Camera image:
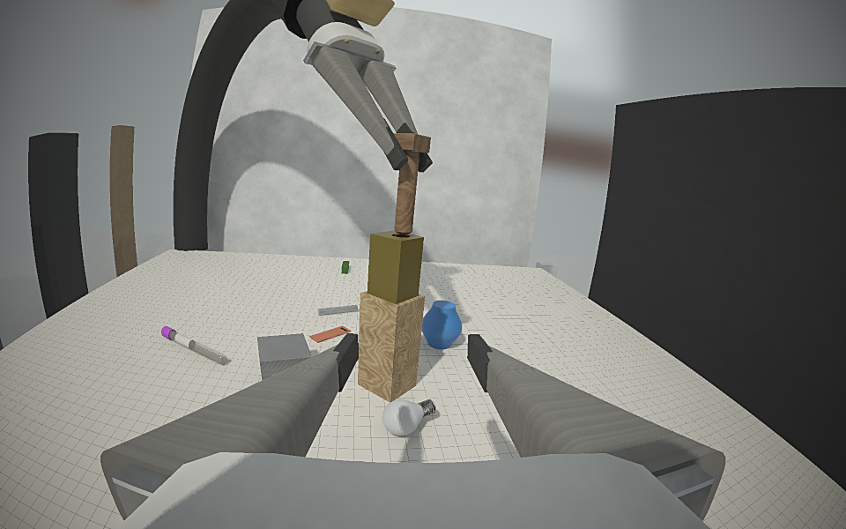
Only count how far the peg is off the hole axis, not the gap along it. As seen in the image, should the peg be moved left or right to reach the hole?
Left
